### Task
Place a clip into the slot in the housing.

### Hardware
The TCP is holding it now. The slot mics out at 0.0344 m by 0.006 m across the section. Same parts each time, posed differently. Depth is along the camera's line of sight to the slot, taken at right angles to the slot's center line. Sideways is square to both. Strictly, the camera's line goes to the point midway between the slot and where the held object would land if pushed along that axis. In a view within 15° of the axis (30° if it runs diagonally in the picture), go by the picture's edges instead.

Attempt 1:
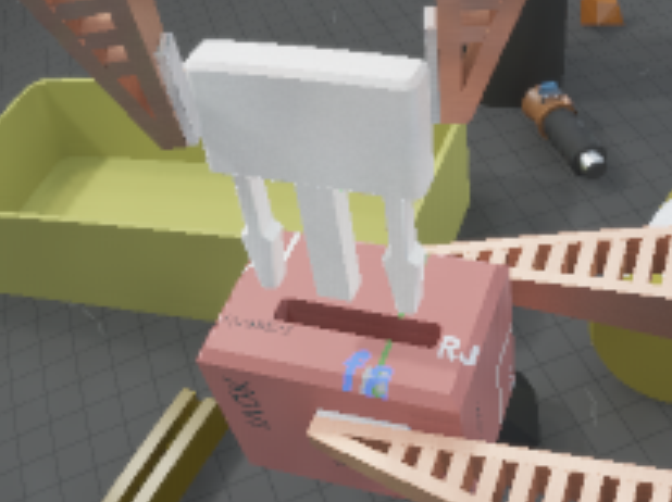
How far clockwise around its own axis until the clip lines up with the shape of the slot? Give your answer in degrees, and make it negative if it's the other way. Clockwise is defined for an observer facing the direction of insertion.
0
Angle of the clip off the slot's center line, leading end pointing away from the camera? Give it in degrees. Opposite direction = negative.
-3
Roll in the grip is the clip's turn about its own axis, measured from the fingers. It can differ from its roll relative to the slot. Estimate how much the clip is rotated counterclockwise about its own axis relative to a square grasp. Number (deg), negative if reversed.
-19
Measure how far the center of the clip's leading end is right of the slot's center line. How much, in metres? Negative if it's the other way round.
-0.001

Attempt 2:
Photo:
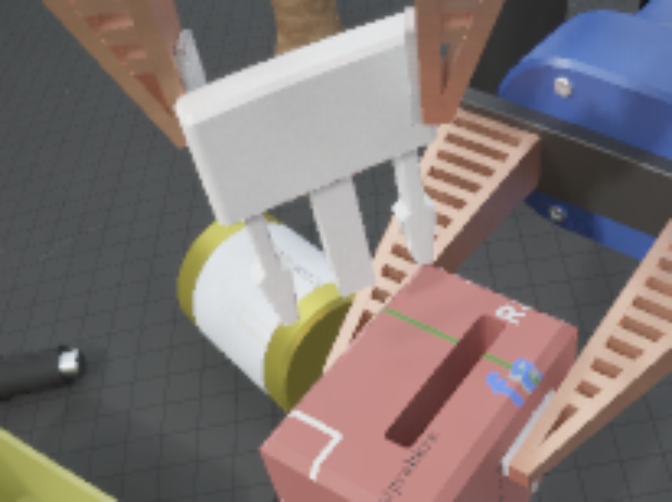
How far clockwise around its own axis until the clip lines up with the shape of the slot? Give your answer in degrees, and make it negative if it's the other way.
-31
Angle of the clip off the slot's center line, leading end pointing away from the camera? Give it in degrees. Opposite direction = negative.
2
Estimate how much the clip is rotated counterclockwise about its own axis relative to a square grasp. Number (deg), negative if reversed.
23
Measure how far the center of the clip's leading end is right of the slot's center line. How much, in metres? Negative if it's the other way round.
-0.014

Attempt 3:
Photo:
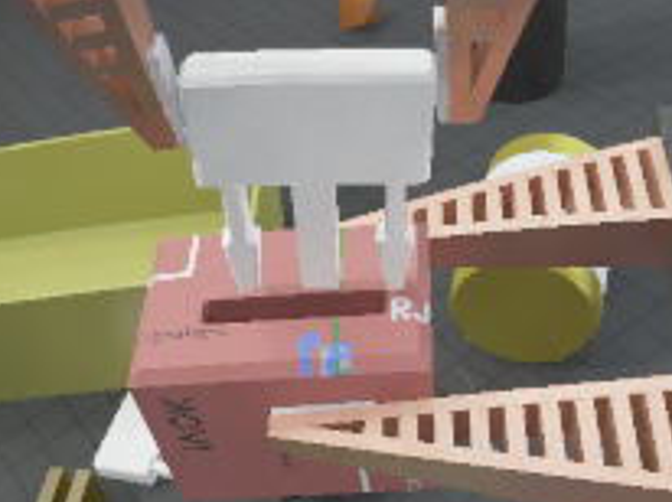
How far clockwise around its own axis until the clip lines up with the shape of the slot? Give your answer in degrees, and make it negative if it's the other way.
0
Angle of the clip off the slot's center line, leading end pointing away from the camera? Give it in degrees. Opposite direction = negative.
3
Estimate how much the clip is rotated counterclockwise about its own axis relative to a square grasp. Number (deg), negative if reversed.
0
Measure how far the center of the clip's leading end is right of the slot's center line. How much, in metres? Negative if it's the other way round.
0.006

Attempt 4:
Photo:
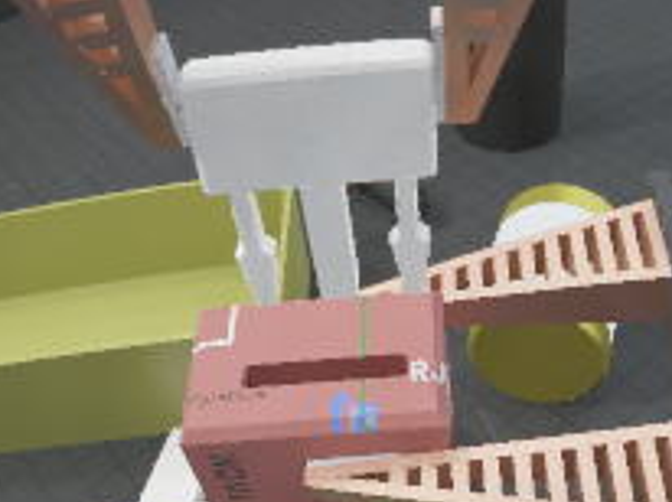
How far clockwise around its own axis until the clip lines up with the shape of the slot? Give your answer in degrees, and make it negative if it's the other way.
0
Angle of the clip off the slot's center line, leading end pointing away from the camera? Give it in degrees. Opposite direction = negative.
0
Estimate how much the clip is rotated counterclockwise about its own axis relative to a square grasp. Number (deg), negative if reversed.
0
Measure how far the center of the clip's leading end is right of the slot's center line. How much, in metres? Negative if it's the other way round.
0.007

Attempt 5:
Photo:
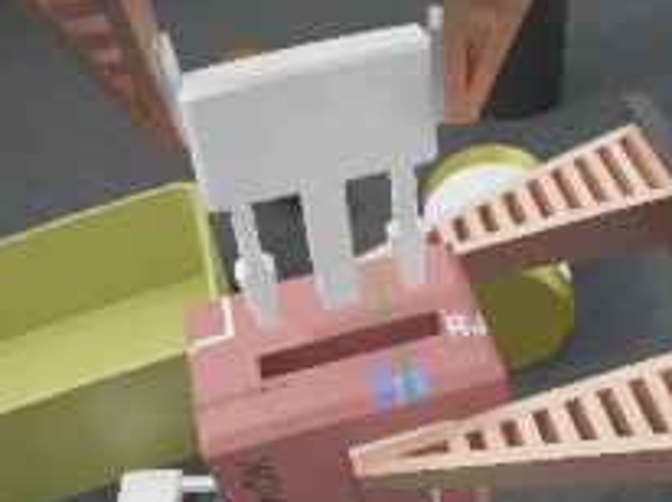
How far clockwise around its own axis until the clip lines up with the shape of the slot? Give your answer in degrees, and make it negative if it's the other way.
2
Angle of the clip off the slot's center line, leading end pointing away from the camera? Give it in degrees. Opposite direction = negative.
-3
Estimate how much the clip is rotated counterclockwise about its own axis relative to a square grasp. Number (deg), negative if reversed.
16
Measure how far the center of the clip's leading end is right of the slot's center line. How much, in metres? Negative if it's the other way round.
0.000

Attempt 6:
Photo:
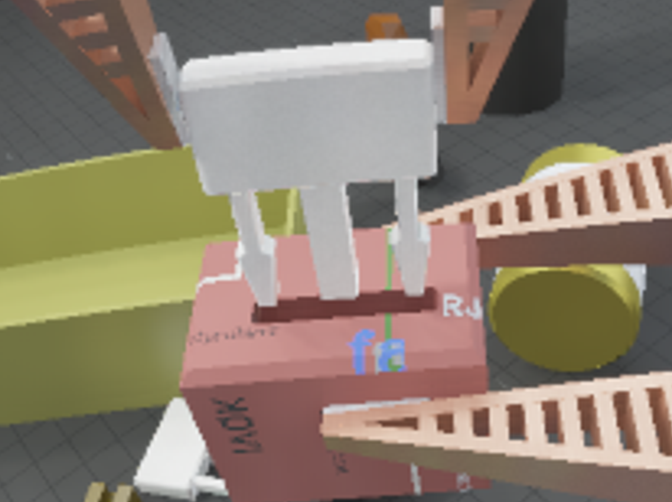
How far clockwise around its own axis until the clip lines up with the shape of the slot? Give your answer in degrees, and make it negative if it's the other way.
0
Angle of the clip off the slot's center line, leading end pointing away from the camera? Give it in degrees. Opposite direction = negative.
0
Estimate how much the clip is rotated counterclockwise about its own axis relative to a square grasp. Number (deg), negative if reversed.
0
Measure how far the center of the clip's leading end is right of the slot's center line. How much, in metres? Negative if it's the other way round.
0.000

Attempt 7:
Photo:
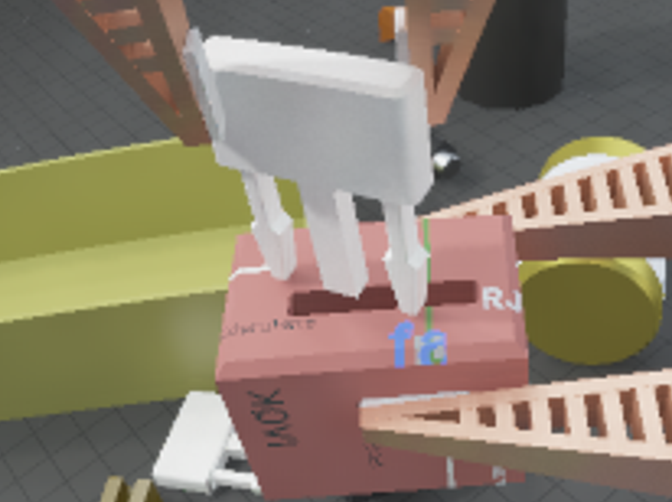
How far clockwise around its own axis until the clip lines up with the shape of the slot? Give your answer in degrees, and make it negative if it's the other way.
-26
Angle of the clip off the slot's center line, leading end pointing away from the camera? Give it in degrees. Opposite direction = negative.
1
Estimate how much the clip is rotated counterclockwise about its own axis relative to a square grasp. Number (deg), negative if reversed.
-26
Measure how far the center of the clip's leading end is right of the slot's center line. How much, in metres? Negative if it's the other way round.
-0.006

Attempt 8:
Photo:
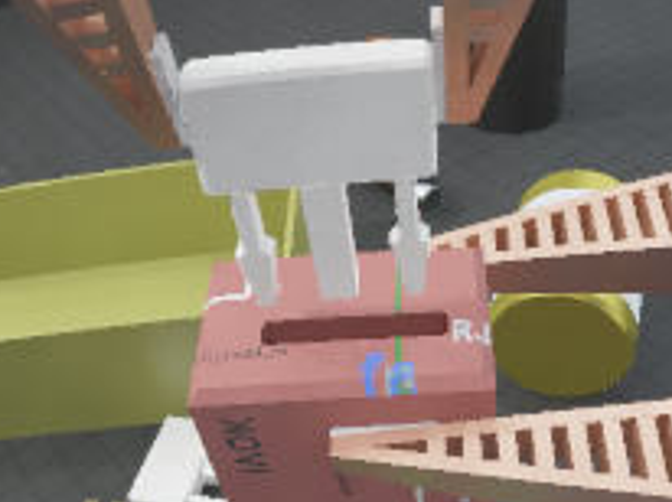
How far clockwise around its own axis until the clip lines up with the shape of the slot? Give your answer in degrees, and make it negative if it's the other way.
0
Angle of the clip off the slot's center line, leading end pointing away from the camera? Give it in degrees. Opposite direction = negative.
1
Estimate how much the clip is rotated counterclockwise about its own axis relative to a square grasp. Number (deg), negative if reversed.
0
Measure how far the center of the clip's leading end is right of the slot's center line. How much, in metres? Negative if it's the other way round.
-0.001
